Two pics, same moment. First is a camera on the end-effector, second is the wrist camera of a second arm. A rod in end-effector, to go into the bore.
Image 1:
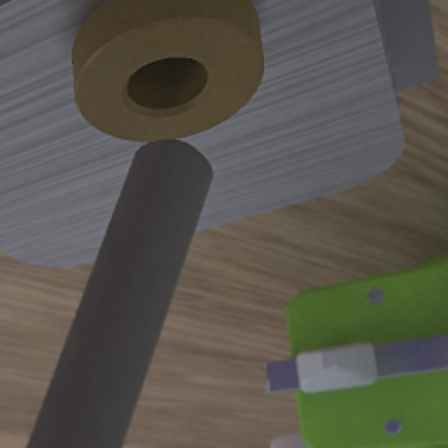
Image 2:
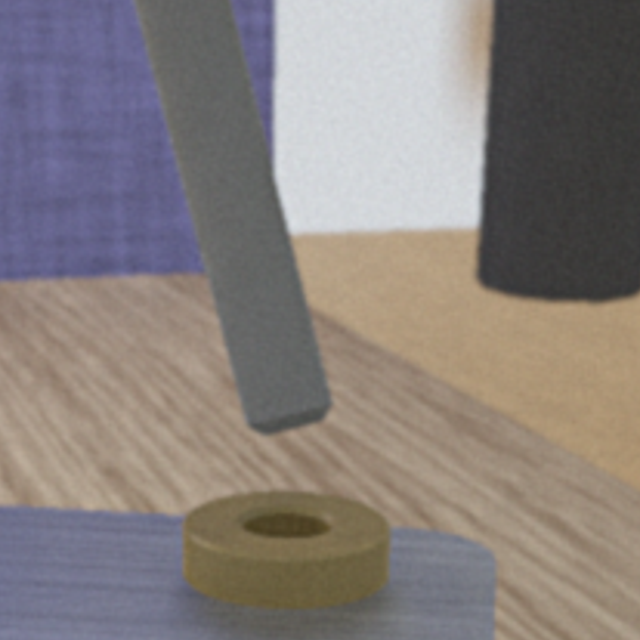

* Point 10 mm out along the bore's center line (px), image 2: (287, 442)
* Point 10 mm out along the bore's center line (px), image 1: (173, 153)
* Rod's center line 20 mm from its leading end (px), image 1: (131, 286)
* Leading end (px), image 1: (176, 158)
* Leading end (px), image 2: (293, 429)
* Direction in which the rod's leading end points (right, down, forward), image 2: [0.25, 0.95, 0.19]
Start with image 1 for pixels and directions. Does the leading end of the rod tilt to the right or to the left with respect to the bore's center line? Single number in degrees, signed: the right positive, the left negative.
20.5
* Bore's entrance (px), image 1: (167, 88)
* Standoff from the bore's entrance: 11.4 mm
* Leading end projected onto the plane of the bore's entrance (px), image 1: (169, 84)
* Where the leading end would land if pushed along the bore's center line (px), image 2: (292, 519)
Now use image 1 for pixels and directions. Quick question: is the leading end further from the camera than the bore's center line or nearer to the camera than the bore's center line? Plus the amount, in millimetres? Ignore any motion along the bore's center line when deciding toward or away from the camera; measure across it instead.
0.9 mm nearer
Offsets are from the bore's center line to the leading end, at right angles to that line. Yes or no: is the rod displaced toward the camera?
Yes
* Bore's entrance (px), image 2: (286, 521)
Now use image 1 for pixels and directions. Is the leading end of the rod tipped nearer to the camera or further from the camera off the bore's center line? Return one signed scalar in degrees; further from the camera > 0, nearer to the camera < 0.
7.7
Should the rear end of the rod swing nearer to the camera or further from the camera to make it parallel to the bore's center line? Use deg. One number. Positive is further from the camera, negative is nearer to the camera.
7.7
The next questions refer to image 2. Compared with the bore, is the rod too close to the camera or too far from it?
Too far
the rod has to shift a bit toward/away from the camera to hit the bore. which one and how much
toward, 0.7 mm
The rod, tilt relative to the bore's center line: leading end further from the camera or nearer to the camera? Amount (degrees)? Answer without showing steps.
15.6° nearer
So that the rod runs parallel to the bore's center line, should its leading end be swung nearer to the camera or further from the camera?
Further
